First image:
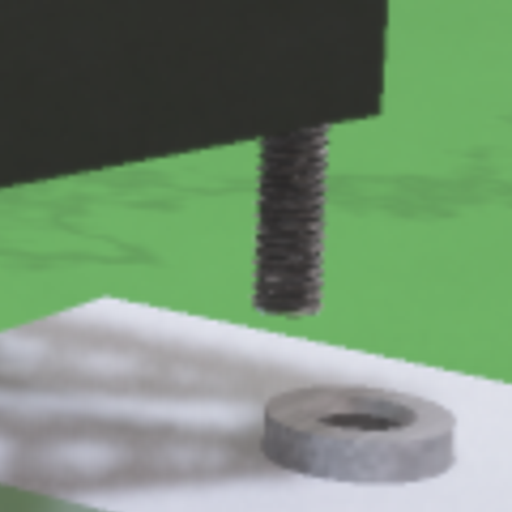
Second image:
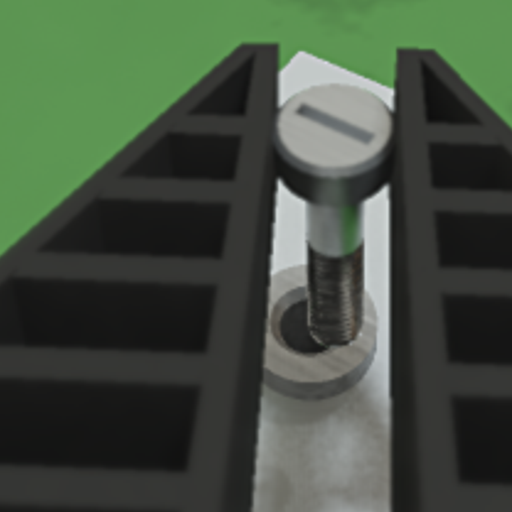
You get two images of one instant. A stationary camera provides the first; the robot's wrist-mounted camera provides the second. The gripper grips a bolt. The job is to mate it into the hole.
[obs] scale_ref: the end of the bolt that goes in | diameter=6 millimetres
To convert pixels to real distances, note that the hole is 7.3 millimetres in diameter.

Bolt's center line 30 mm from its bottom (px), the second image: (334, 128)
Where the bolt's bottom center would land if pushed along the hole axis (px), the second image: (333, 372)
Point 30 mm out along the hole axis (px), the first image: (383, 48)
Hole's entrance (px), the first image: (360, 413)
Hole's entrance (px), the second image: (310, 320)

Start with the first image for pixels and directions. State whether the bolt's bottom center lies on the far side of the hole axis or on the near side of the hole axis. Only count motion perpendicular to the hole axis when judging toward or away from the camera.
Near side

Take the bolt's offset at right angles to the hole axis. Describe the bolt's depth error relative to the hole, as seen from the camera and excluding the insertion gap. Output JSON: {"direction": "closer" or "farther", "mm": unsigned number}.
{"direction": "closer", "mm": 2.9}
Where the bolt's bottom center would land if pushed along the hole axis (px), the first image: (280, 417)
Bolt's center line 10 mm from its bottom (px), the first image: (291, 185)

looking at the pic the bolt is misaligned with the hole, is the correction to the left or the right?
to the right
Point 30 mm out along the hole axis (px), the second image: (314, 138)
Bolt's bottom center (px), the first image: (286, 309)

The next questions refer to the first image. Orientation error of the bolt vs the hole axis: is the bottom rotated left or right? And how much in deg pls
Right, 1°
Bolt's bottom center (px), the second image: (335, 324)

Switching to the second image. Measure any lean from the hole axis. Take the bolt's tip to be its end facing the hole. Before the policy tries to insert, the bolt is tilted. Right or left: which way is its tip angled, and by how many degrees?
Right, 2 degrees

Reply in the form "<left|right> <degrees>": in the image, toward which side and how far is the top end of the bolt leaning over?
left 2

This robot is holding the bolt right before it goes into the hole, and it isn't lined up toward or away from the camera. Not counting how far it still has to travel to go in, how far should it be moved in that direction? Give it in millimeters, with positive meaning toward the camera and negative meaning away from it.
-6.6 mm
